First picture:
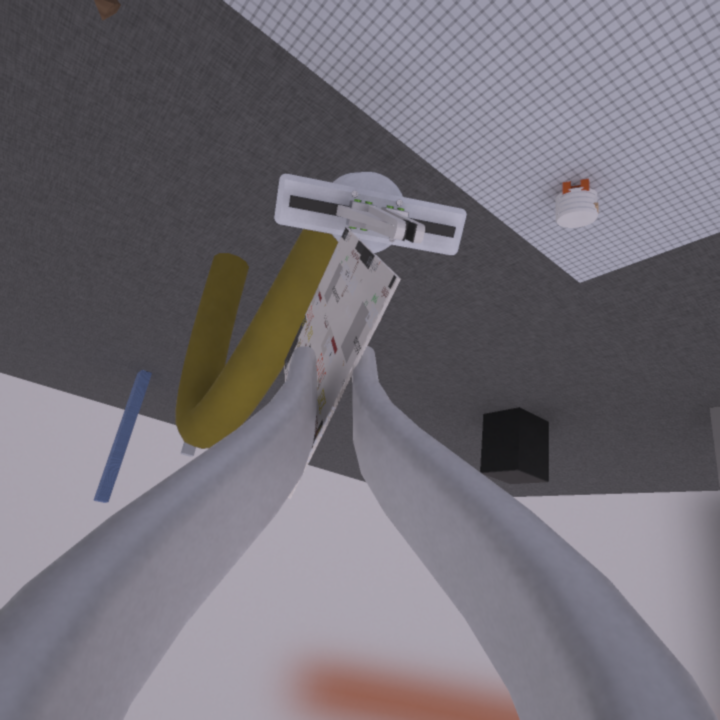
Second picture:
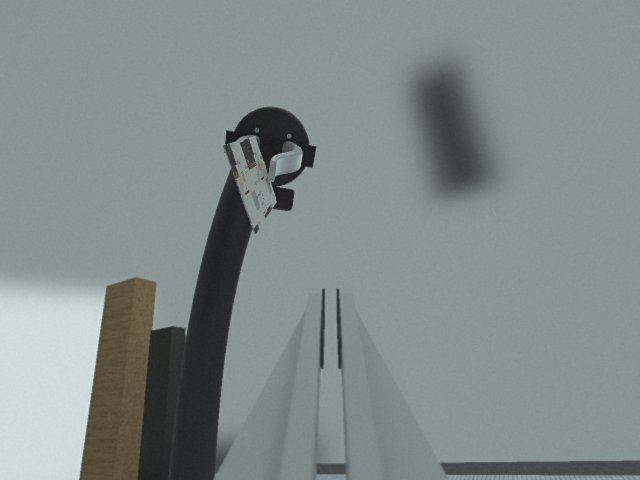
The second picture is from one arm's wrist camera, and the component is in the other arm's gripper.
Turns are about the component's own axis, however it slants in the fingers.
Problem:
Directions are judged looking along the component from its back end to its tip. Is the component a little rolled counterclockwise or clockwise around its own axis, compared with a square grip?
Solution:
Clockwise
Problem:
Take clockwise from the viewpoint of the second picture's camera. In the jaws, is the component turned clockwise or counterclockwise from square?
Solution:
Counterclockwise
